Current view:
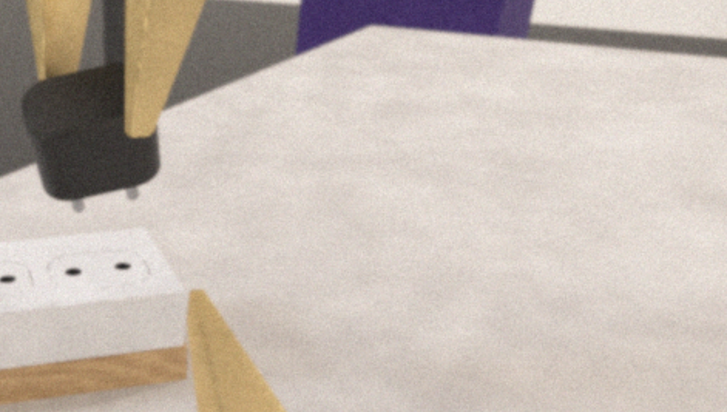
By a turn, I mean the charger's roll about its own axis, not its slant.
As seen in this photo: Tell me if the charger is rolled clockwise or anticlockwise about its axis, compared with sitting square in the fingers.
clockwise

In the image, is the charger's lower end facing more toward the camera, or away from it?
away
